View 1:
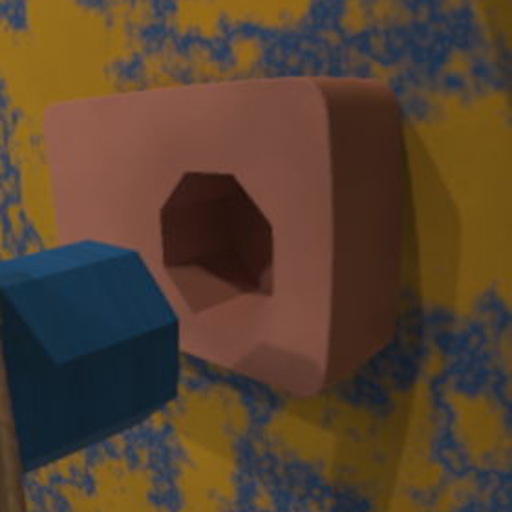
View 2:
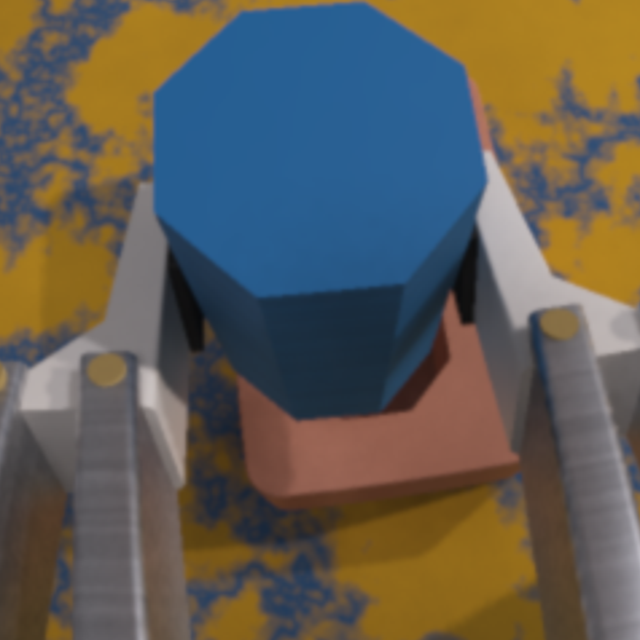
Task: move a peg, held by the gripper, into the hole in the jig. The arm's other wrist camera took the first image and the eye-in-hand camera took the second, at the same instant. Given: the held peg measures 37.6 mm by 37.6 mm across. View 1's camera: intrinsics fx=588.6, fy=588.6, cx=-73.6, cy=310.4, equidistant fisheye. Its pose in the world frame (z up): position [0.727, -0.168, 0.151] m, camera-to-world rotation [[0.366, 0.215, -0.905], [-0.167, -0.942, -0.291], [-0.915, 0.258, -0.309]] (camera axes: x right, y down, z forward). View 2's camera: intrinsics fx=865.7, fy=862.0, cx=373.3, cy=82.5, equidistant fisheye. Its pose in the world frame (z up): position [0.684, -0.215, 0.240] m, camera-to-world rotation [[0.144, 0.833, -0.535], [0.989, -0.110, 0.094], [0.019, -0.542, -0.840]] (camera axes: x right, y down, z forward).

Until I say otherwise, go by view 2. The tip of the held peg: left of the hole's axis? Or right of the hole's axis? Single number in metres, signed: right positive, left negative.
-0.0077
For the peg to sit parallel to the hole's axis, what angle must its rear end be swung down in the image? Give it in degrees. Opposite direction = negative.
0
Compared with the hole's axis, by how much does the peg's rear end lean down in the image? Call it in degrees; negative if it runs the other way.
0
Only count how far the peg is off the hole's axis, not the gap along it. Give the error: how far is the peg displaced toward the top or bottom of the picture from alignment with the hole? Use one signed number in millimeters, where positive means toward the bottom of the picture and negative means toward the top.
+8.2 mm
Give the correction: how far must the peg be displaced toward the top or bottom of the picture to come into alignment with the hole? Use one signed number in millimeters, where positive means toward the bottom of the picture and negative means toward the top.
-8.2 mm
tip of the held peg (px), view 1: (116, 332)
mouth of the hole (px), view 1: (213, 249)
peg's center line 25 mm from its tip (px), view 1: (15, 367)
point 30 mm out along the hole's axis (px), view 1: (125, 276)
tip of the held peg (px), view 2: (327, 323)
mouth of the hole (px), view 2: (365, 338)
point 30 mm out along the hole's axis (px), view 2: (367, 299)
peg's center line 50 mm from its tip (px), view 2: (320, 222)
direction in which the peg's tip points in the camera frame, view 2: [-0.03, 0.54, 0.84]
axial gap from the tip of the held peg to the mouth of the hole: 0.0392 m
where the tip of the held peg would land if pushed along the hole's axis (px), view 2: (332, 370)
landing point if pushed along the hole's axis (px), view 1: (234, 287)
